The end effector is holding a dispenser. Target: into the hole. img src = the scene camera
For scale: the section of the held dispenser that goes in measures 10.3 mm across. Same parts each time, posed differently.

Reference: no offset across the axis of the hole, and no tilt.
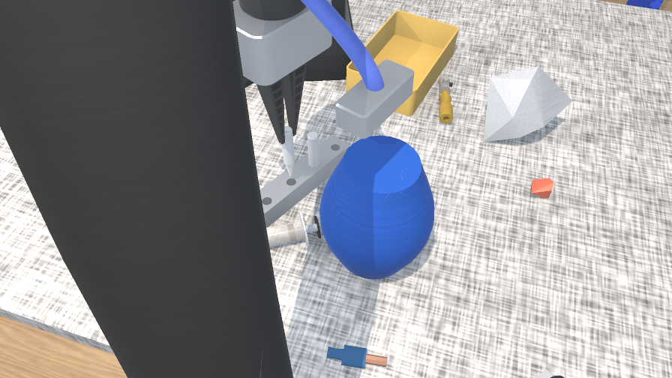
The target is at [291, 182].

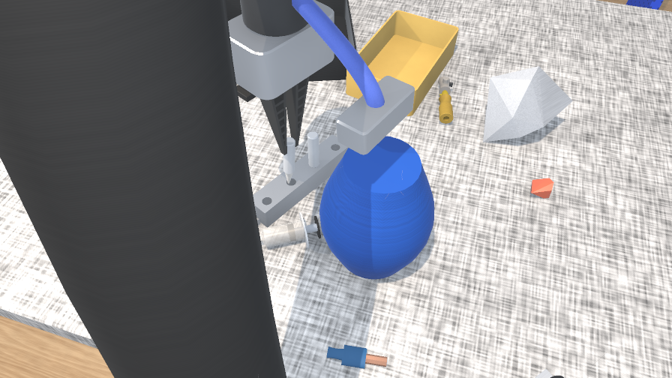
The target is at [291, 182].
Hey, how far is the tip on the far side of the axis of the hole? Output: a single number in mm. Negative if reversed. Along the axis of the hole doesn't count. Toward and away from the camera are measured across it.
-0.9
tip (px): [288, 182]
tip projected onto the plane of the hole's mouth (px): [288, 182]
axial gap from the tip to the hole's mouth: 0.3 mm

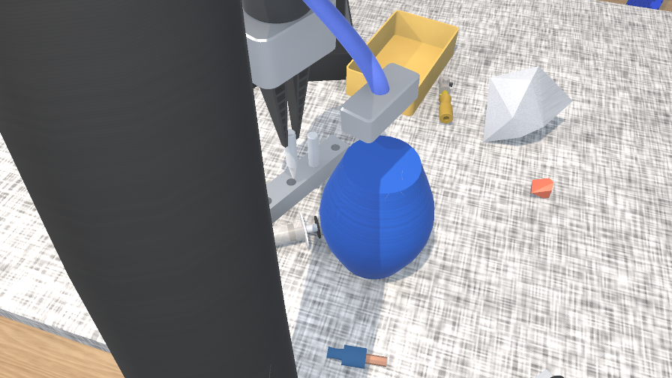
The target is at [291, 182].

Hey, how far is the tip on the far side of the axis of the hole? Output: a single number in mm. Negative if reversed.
-4.6
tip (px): [293, 178]
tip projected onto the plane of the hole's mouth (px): [294, 184]
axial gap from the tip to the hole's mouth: 11.6 mm

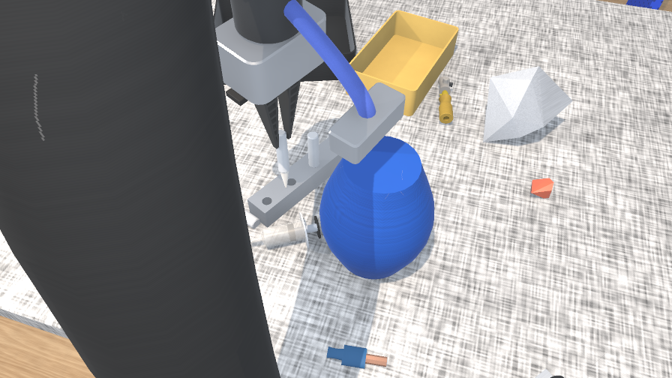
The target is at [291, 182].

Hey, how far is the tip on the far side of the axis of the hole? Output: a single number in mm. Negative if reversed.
-7.1
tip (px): [286, 187]
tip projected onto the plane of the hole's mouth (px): [286, 187]
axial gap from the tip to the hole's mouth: 0.4 mm

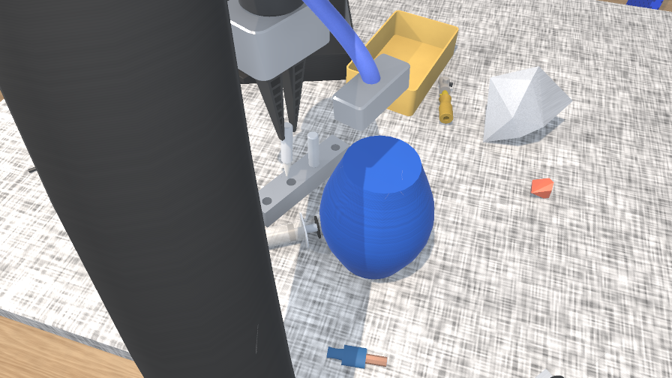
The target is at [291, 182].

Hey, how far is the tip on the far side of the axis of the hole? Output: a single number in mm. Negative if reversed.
+2.9
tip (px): [286, 175]
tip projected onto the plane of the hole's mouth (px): [287, 180]
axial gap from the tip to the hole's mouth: 8.2 mm

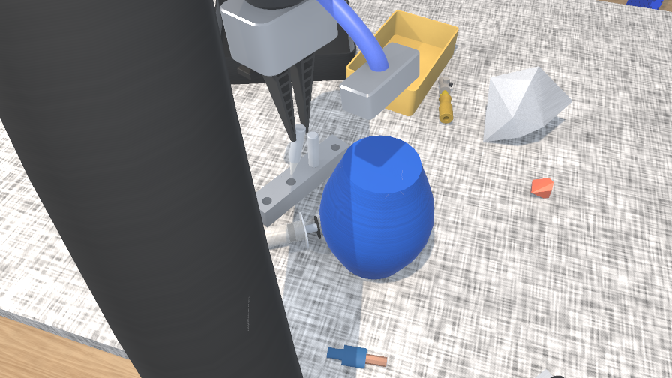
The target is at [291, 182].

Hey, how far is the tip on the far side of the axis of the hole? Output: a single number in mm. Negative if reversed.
-1.9
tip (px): [291, 174]
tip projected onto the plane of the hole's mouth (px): [292, 183]
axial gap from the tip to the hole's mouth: 14.7 mm

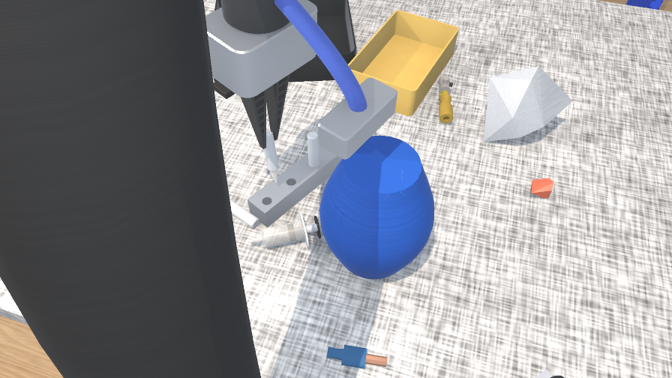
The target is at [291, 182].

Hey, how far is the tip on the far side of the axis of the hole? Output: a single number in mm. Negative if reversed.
-6.4
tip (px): [276, 182]
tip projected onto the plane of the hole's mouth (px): [277, 187]
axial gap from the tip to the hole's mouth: 9.7 mm

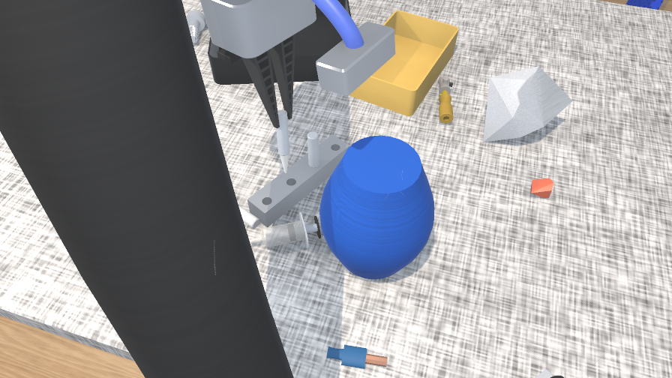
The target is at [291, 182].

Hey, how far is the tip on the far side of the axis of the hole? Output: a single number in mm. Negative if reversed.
-4.9
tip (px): [285, 172]
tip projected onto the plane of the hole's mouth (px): [287, 185]
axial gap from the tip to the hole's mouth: 21.9 mm
